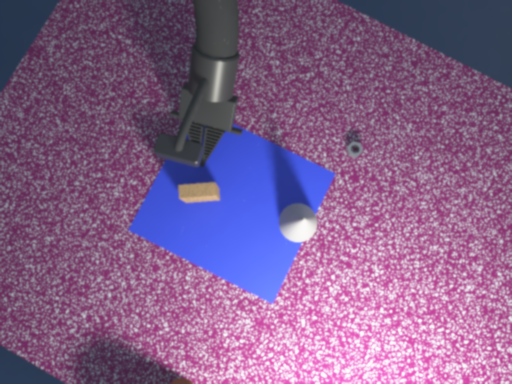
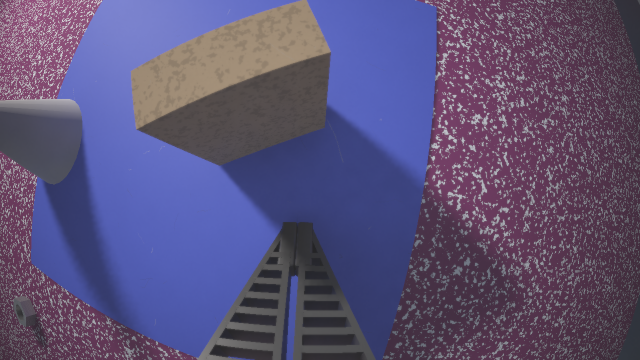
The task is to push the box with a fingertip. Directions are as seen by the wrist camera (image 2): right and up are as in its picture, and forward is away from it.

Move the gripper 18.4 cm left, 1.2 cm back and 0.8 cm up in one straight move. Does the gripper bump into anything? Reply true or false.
false
